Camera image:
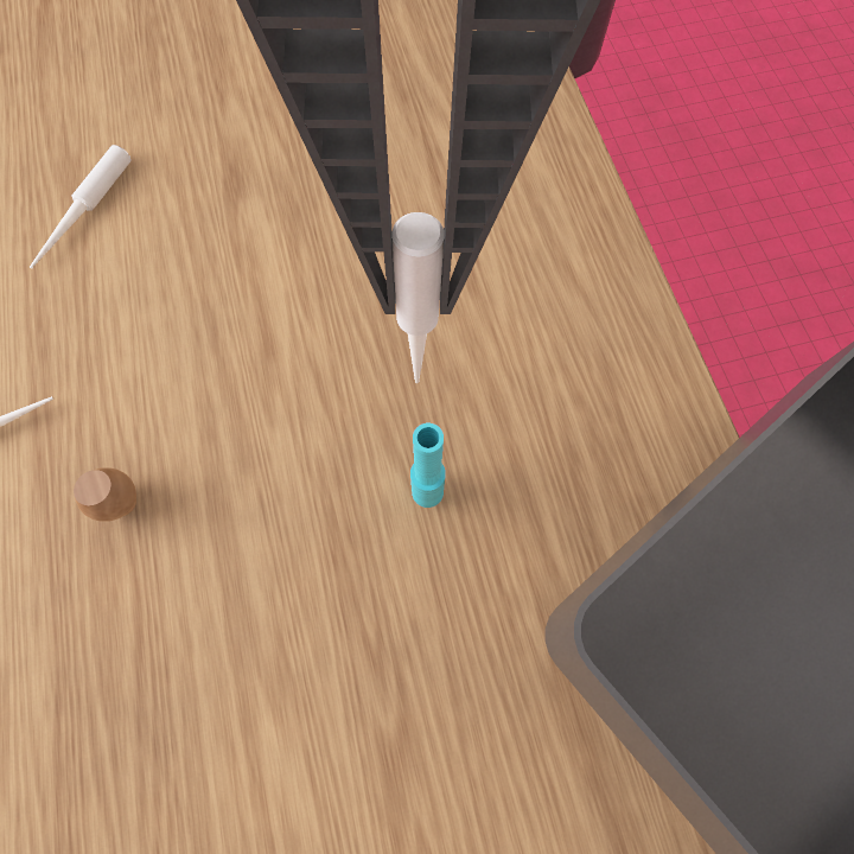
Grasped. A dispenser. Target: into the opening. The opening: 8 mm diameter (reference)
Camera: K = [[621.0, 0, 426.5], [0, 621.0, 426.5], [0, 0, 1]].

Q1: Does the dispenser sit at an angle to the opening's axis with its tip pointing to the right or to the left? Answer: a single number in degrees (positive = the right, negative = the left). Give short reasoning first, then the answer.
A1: Tip at x=417, y=381
50 mm back along its center line: x=417, y=311
If it were straight, that would be at x=414, y=309
The difference has a component of 3.0 px to the right
At about 3.55 px/mm, that's 3.0 / 3.55 = 0.8 mm
Its top leans asin(0.8 / 50) = 1° that way, so its tip points to the left
=> -1
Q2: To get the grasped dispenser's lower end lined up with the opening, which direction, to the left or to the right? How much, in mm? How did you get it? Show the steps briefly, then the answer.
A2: Tip at x=417, y=381, opening at x=428, y=437
Gap along the axis ≈ 6.3 mm
Pushed straight in, it lands at x=417, y=388
Its miss has a component of 10.1 px to the left
Scale that way ≈ 2.76 px/mm
Offset = 10.1 / 2.76 = 3.7 mm
=> right, 3.7 mm
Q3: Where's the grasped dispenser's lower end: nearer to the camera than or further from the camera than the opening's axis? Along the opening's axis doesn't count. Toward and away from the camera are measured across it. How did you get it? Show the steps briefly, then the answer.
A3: Tip at x=417, y=381, opening at x=428, y=437
Gap along the axis ≈ 6.3 mm
Pushed straight in, it lands at x=417, y=388
Its miss has a component of 49.0 px further from the camera
Scale that way ≈ 2.57 px/mm
Offset = 49.0 / 2.57 = 19.1 mm
=> further
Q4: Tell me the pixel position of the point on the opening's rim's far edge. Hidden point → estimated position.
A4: x=428, y=427
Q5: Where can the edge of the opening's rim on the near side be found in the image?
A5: x=428, y=448
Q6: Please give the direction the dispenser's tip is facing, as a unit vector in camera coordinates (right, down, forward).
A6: [-0.02, 0.32, 0.95]
